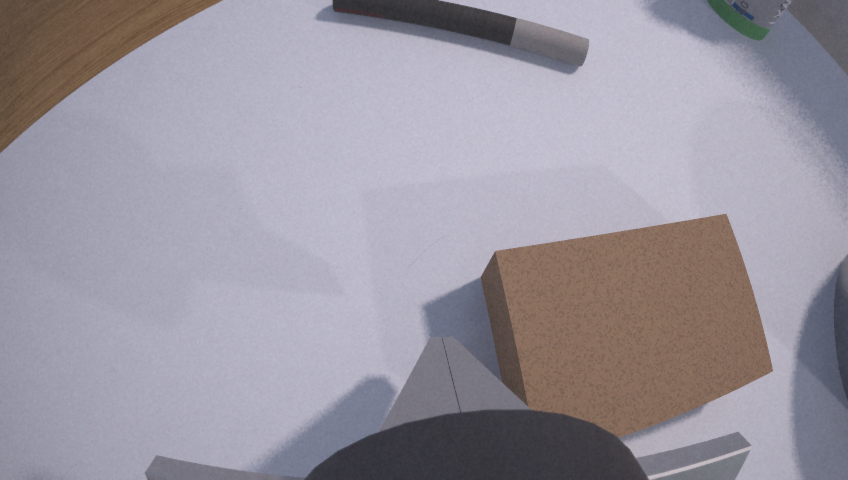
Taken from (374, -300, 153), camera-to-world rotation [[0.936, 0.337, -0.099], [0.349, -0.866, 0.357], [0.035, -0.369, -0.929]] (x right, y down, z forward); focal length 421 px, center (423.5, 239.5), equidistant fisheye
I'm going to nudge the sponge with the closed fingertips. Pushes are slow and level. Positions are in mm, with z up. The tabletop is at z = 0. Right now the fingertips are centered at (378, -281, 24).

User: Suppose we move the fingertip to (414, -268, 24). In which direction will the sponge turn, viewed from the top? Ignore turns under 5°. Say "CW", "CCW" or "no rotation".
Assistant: no rotation
